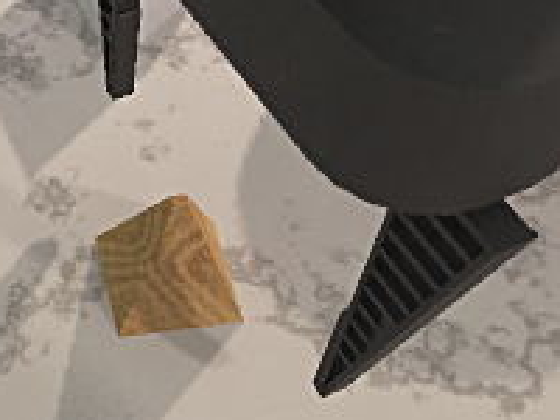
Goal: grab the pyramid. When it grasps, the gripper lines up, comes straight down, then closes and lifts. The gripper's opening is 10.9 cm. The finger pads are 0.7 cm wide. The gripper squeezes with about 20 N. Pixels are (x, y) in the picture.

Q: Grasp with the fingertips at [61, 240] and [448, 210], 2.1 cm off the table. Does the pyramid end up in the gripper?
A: Yes
